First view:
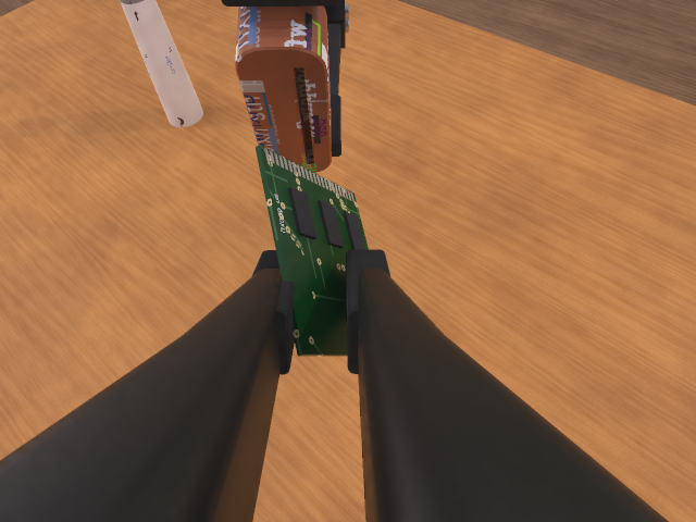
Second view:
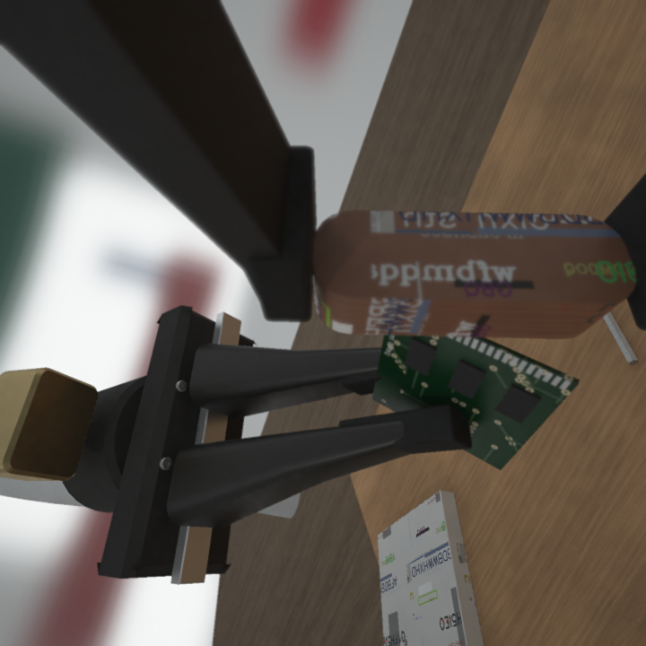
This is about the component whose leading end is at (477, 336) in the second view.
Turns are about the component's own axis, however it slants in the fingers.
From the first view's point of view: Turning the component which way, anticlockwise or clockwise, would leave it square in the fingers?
Clockwise
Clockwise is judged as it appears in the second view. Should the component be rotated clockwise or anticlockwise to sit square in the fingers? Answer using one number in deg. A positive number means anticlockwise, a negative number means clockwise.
31
